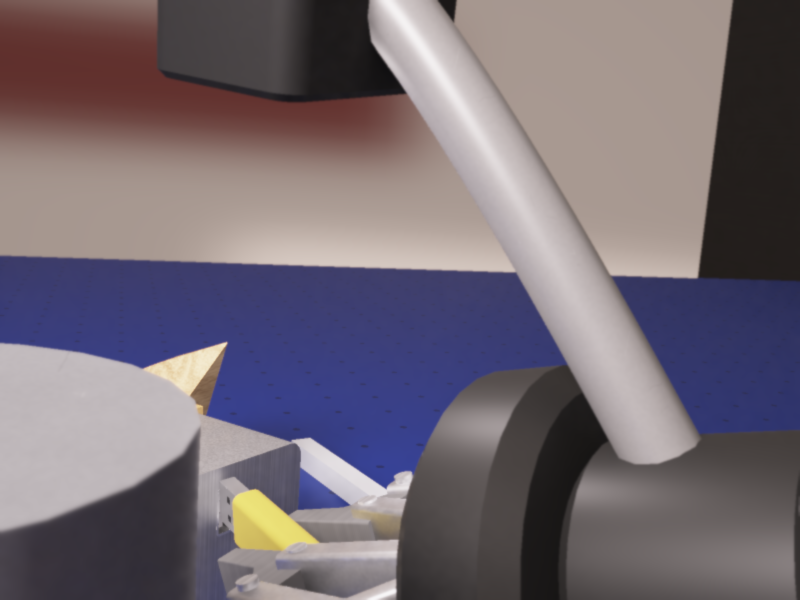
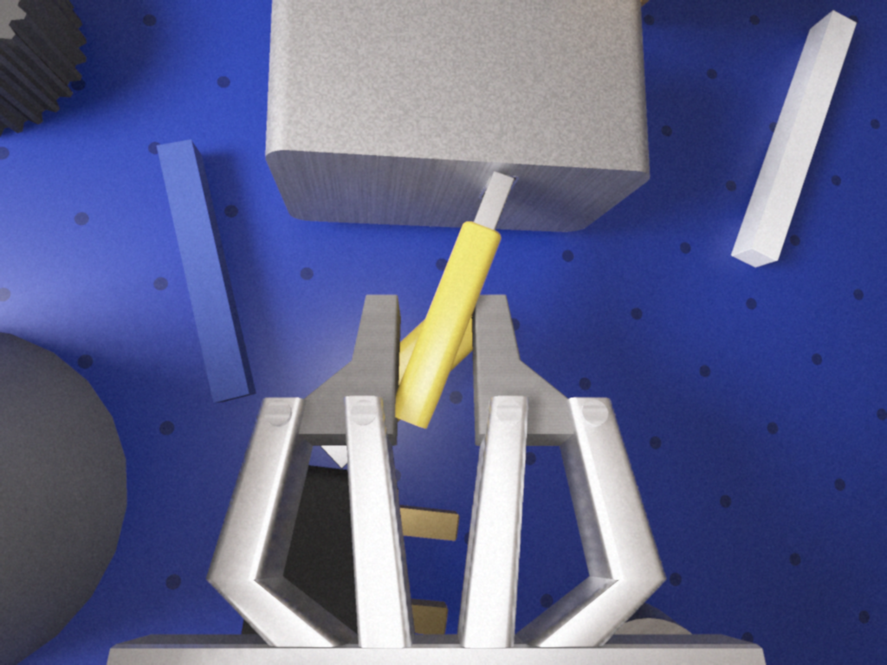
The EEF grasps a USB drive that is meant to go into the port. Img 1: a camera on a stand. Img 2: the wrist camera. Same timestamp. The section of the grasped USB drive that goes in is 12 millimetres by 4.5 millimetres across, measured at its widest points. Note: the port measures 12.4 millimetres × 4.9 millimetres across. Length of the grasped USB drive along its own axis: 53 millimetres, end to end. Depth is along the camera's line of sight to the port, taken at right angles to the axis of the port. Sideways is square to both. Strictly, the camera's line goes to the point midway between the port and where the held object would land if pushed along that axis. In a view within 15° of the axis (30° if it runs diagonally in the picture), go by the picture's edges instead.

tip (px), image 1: [228, 498]
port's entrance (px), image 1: [225, 510]
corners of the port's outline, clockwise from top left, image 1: [220, 490], [233, 485], [231, 529], [218, 534]
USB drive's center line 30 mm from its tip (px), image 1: [279, 546]
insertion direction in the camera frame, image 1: [-0.82, -0.15, 0.55]
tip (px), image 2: [500, 185]
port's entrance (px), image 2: [497, 188]
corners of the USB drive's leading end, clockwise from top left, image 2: [494, 170], [514, 177], [506, 200], [488, 193]
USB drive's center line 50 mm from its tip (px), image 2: [414, 406]
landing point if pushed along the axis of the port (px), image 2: [500, 181]
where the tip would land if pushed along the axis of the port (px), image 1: [225, 497]
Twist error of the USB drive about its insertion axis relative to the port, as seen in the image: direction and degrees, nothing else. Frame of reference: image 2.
counterclockwise 8°
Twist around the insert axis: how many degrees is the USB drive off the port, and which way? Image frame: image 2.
8°, counterclockwise
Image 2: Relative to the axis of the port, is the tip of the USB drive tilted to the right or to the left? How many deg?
right, 21 degrees
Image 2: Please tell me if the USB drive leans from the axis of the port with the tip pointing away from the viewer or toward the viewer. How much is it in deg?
away, 3 degrees
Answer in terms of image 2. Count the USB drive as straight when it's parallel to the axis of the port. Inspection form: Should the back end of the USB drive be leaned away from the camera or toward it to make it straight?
The back end should be leaned 3° away from the camera.
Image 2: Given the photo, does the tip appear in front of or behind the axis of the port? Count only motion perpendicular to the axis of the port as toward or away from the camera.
in front
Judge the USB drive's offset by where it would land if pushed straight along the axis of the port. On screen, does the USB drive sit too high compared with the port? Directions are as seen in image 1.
Yes
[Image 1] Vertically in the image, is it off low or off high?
High
